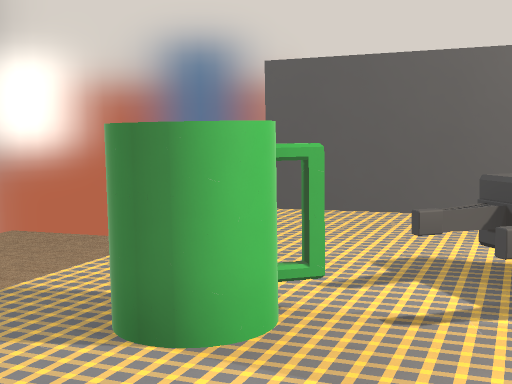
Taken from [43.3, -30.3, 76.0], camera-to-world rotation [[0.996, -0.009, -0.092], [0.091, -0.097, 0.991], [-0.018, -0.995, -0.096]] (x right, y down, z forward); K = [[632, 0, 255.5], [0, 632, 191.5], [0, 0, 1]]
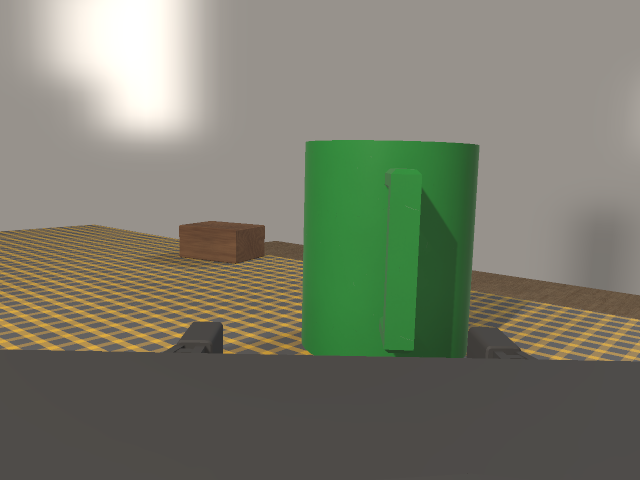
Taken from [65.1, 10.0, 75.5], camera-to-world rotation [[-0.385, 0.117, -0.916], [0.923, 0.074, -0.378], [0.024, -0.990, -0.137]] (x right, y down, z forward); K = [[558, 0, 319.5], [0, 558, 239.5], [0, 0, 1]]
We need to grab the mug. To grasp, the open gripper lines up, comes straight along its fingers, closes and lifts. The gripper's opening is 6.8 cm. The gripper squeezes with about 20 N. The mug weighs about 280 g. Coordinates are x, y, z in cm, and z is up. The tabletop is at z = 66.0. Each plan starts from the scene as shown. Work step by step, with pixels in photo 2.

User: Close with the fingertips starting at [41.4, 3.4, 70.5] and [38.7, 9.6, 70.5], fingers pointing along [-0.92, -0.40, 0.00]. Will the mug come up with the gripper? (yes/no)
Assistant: Open fingertips: [385, 276] and [537, 279]
Their height above the table: 4.5 cm
Way in: a finger hits the mug at [392, 273].
Answer: no

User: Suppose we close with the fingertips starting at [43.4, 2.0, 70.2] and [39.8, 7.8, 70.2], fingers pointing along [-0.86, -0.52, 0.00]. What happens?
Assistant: Open fingertips: [340, 288] and [491, 286]
Their height above the table: 4.2 cm
Way in: clear.
The fingers overlap it by 1.7 cm from their tips.
Width at the pads: 1.2 cm
Once gripped, the pads press on it head-on.
Weight: about 280 g
Center of mass: [387, 261]
The pads can hold that.
Answer: It's held firmly, and lifts cleanly.

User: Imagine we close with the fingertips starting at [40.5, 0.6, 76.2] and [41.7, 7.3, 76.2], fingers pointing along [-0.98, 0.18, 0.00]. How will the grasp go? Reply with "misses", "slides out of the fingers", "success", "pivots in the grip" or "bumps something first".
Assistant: Open fingertips: [337, 147] and [482, 148]
Their height above the table: 10.2 cm
Way in: a finger hits the mug at [331, 140].
Answer: bumps something first
